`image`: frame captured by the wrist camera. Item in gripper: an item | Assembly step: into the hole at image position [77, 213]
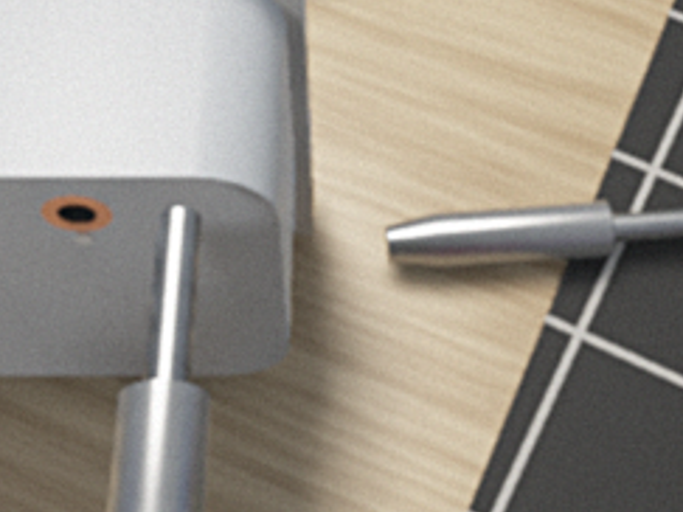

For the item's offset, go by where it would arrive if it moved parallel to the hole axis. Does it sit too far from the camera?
No.
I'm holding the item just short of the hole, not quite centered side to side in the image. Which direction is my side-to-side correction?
Leftward.
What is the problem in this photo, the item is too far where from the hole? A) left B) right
B
